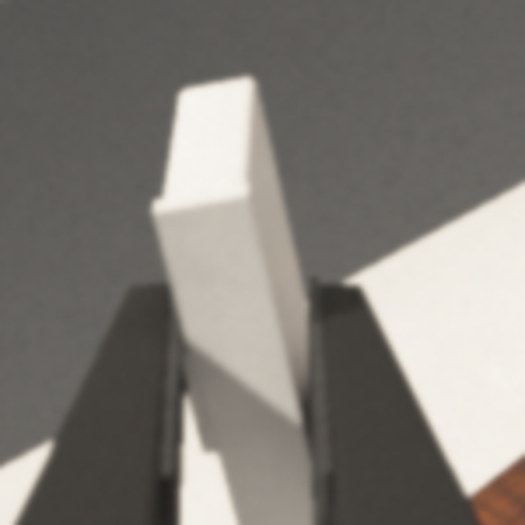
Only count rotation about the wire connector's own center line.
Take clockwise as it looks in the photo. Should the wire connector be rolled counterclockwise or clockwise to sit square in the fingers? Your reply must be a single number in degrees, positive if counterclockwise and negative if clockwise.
-12
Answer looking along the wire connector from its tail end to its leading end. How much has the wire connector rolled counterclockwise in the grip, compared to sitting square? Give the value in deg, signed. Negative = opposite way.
12
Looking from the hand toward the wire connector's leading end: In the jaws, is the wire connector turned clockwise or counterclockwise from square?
counterclockwise
